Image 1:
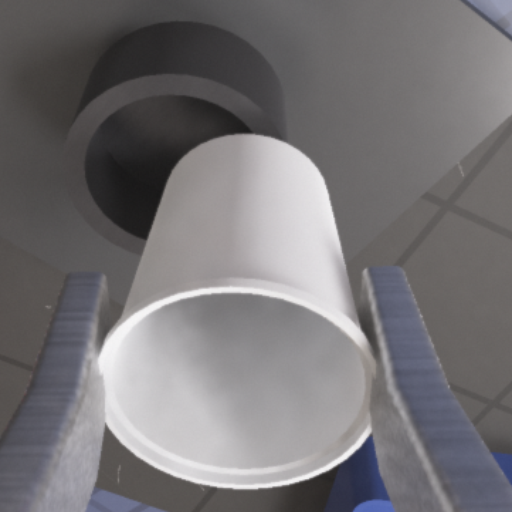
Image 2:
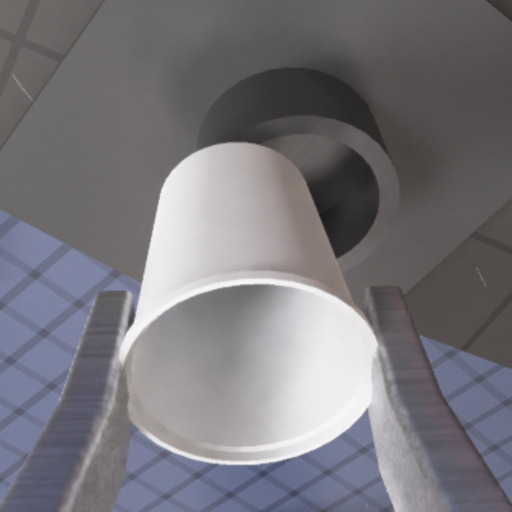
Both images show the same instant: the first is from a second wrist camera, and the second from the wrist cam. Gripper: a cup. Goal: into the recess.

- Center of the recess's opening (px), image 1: (175, 174)
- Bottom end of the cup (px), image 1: (246, 203)
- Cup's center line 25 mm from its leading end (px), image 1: (242, 283)
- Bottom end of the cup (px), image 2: (234, 206)
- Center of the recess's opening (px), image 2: (297, 205)
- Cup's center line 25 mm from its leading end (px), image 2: (240, 278)
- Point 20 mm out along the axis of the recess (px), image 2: (307, 258)
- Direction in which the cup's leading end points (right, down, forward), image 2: [-0.06, -0.50, 0.87]
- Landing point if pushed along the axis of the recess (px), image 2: (234, 194)
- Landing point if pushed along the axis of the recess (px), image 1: (246, 189)
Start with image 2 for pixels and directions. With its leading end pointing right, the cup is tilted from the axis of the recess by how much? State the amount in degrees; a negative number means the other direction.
-1
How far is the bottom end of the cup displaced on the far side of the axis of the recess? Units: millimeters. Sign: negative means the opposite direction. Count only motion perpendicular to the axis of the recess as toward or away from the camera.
-5
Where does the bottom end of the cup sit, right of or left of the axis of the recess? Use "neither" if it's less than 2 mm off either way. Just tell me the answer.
Left
